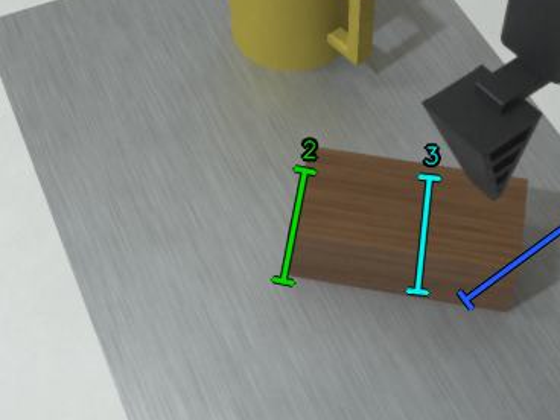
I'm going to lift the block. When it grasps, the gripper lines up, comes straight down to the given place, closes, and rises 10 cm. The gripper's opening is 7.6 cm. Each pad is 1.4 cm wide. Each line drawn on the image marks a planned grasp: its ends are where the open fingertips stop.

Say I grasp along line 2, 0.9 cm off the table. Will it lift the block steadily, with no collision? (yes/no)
yes
